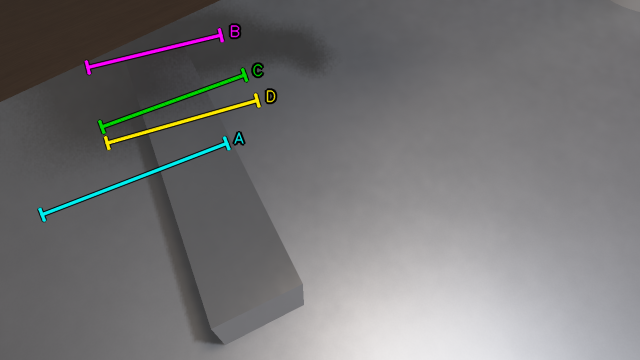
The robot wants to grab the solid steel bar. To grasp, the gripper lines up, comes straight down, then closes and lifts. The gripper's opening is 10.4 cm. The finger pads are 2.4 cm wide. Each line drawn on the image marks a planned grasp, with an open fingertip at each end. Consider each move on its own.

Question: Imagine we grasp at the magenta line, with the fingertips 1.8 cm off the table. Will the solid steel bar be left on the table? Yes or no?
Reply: Yes

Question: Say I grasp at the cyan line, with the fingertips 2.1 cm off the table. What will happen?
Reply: A finger hits the solid steel bar on the way in.
